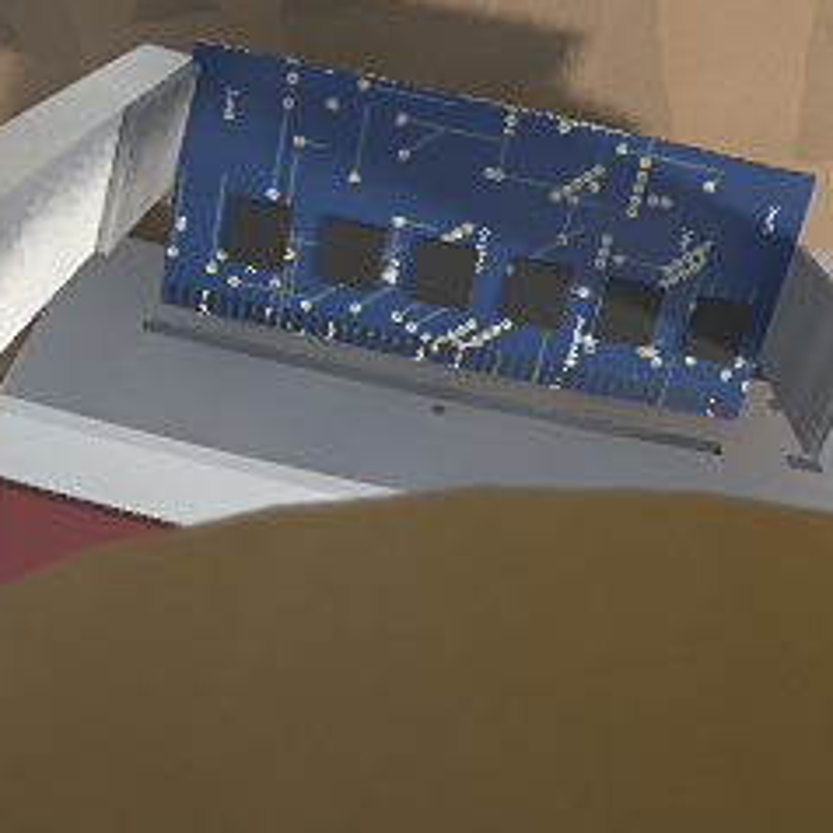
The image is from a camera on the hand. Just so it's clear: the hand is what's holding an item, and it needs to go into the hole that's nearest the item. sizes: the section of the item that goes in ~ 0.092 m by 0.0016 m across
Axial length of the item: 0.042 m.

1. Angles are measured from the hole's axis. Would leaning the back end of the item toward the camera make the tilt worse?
No

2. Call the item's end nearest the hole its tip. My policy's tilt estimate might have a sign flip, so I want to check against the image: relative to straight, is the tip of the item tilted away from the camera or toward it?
The tip is tilted toward the camera.

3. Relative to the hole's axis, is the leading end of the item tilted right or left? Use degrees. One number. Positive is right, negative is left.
3.7

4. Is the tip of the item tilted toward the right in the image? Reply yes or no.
yes

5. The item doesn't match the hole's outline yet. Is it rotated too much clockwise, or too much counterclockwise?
It's rotated too much clockwise.

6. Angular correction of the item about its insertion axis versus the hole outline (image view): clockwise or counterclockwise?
counterclockwise

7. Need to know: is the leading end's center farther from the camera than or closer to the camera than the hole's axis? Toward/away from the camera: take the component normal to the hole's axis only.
Farther
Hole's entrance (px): (439, 392)
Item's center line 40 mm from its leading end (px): (508, 117)
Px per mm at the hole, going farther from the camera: 3.9
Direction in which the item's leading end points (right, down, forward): [-0.22, 0.92, 0.32]
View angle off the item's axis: 63.0 degrees
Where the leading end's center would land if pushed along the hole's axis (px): (444, 387)
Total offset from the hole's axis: 1.6 mm
